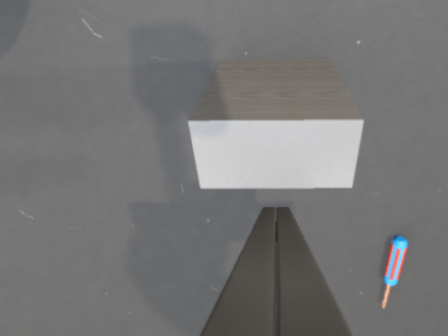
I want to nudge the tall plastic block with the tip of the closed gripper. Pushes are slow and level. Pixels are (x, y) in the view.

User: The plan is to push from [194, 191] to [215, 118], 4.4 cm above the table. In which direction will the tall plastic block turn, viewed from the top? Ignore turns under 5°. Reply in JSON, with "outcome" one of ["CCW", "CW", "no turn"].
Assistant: {"outcome": "CW"}

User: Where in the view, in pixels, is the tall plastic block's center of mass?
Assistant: [275, 112]

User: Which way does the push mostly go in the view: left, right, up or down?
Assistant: up
